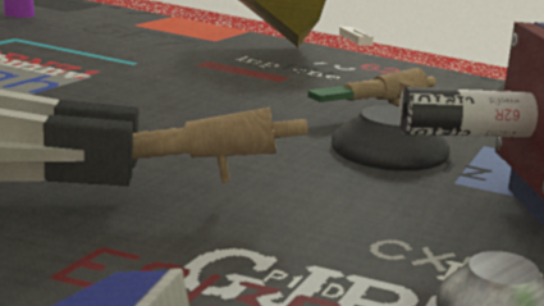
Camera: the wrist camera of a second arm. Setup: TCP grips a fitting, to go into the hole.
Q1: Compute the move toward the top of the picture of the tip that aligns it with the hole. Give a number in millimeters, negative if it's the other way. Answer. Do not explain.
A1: 6
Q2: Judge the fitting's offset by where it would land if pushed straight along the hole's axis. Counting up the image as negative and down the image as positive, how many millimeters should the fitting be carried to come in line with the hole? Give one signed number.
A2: -6 mm
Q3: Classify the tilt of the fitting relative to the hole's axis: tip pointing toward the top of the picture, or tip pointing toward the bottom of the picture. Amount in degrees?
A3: Up, 8°
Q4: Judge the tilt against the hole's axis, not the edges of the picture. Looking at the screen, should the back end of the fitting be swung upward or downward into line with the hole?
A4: upward
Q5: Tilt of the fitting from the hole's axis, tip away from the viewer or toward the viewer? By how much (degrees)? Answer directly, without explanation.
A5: Toward, 8°
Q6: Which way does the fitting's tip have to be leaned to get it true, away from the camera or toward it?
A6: Away
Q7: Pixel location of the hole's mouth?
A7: [405, 111]
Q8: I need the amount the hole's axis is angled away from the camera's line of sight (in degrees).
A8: 74°
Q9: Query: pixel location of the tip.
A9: [307, 126]
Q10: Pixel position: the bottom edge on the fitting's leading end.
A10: [308, 133]
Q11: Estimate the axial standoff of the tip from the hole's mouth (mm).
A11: 29 mm
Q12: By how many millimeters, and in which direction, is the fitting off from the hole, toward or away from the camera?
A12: 15 mm away from the camera
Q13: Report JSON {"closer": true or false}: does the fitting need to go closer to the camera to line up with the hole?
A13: {"closer": true}
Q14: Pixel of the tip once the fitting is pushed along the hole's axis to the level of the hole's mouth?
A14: [392, 128]
